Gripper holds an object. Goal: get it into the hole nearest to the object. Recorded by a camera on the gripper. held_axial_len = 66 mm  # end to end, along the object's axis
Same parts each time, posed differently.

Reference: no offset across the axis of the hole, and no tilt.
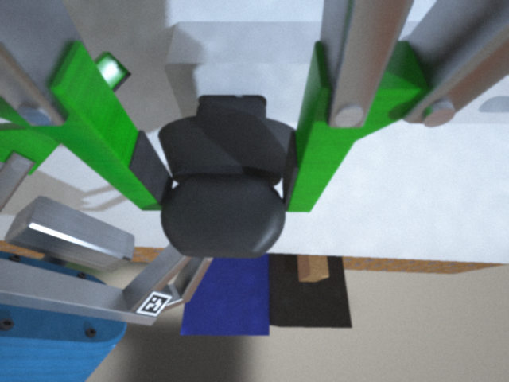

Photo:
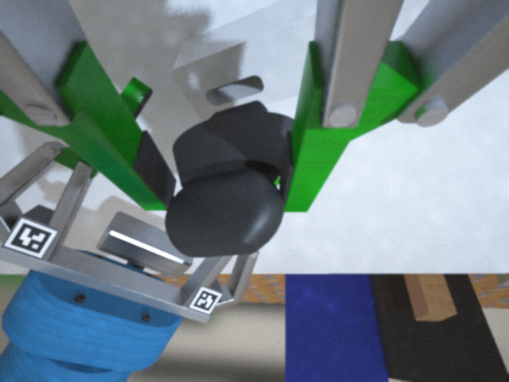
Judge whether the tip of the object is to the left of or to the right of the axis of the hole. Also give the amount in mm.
Right, 3.8 mm

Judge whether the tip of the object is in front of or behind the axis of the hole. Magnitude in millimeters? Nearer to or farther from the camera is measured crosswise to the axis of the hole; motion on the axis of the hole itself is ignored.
Behind, 1.0 mm

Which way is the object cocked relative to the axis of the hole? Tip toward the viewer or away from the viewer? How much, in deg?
Away, 0.1 degrees
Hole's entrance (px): [233, 91]
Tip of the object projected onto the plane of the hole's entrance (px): [241, 95]
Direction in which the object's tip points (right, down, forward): [0.07, -0.82, 0.56]

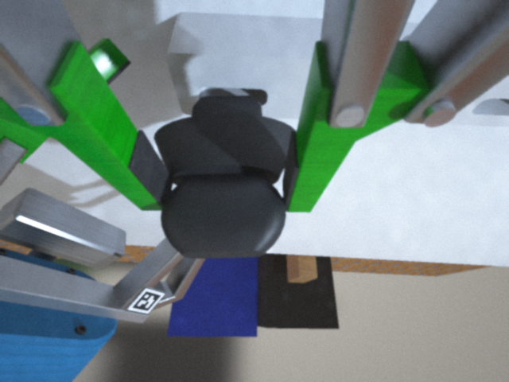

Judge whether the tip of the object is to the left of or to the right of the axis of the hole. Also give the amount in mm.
Left, 2.3 mm

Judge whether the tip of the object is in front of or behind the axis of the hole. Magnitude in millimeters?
Behind, 1.8 mm

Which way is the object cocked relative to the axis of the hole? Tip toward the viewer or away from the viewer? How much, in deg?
Toward, 0.5 degrees
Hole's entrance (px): [233, 97]
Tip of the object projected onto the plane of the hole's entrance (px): [227, 99]
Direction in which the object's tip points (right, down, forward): [-0.03, -0.90, 0.44]

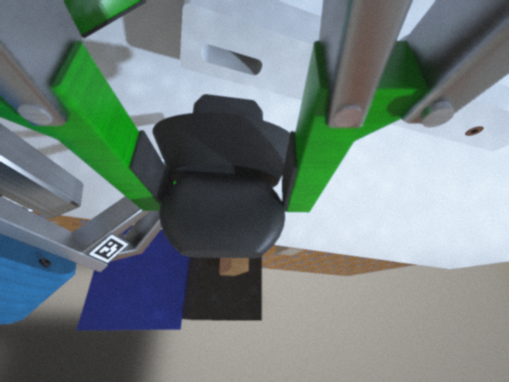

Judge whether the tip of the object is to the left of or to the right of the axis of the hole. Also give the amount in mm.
0.0 mm

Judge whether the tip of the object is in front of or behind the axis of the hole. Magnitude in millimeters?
Behind, 0.1 mm

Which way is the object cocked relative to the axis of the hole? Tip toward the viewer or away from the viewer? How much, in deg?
Away, 0.7 degrees
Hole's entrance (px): [232, 60]
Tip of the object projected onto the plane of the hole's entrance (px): [232, 61]
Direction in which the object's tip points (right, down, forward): [-0.02, -0.89, 0.45]
